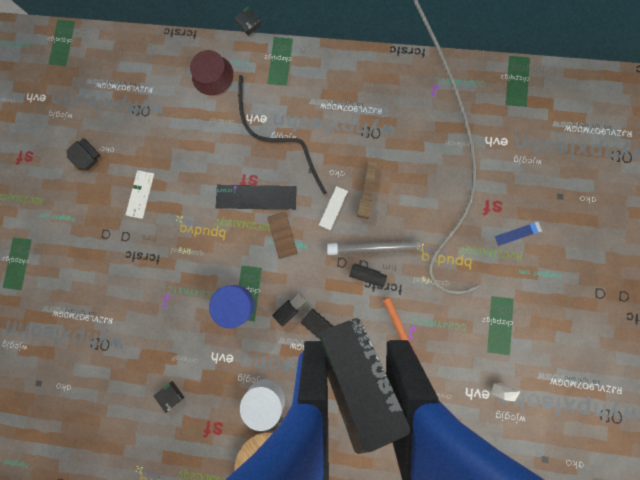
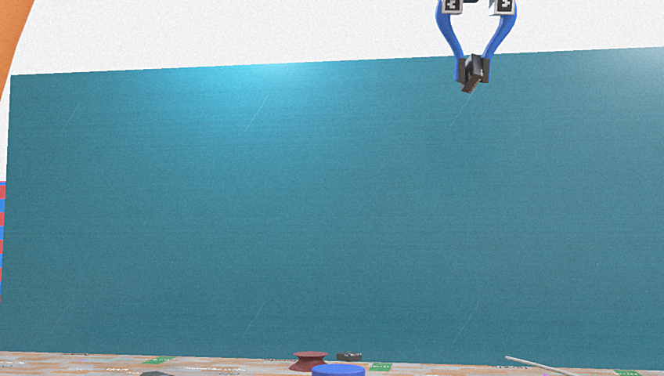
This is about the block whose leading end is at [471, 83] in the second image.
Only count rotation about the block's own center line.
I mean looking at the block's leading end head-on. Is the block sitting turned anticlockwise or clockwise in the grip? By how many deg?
Clockwise, 20.0°
